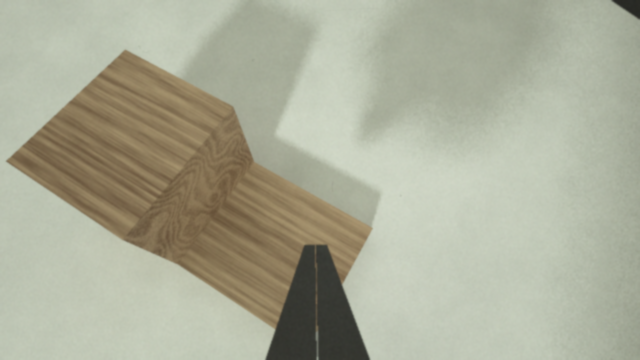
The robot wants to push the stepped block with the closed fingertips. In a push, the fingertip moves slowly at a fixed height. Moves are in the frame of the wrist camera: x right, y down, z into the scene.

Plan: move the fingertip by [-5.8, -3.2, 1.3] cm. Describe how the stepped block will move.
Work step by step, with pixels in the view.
The push goes from [315, 252] to [167, 163].
In the view, it goes mostly left.
The center of mass is at [187, 187]. Projected to the push's height, it's at [168, 166].
The push's line passes through the center of mass.
Pushing left, through the center of mass, slides it with almost no turn.
Answer: It slides along with almost no turn.
